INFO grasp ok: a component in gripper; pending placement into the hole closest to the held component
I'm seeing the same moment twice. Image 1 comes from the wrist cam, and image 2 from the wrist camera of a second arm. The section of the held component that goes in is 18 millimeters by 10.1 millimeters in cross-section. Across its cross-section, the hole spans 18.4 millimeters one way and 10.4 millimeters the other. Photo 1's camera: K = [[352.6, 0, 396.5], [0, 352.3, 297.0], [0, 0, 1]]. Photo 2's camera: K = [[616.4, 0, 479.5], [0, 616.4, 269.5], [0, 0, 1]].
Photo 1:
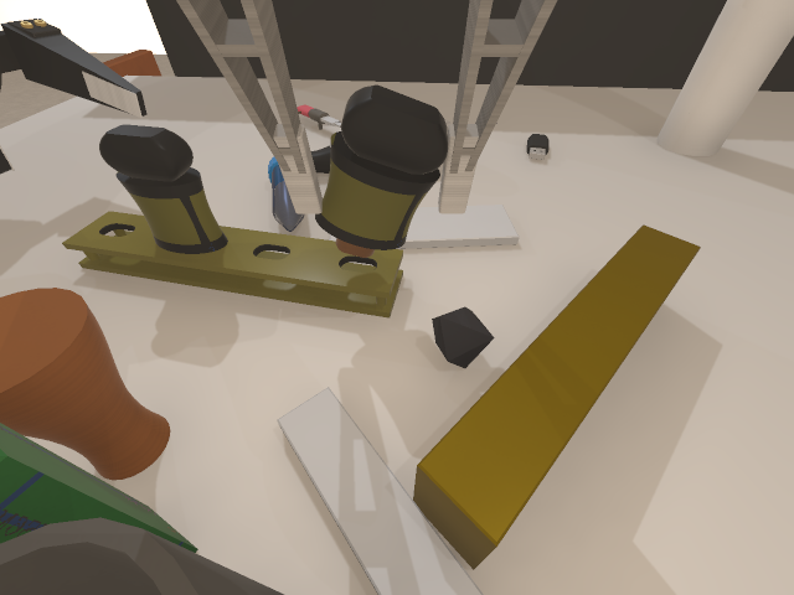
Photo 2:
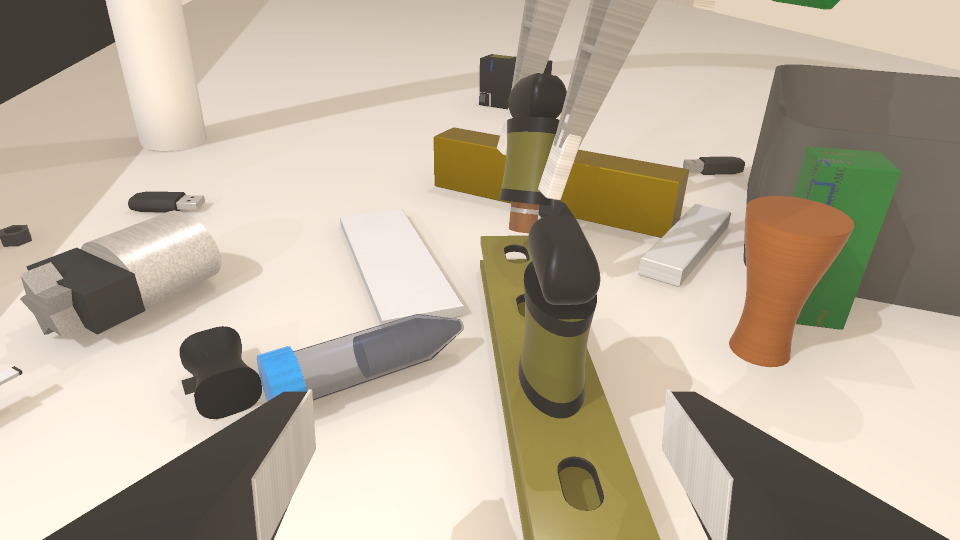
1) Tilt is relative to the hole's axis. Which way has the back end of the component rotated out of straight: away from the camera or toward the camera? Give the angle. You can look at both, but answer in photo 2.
Away from the camera, 22°

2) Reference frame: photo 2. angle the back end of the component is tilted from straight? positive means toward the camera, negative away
-22°

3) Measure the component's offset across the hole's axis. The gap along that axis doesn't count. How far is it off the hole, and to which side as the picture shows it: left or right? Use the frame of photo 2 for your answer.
2 mm to the right

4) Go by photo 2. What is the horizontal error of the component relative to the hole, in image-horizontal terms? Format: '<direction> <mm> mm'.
right 2 mm

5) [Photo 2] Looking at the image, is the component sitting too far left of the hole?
No

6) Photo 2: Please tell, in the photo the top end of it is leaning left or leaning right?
right

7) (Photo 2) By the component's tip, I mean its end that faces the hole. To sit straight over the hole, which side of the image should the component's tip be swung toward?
Right

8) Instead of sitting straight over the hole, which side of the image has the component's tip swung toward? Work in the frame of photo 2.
Left
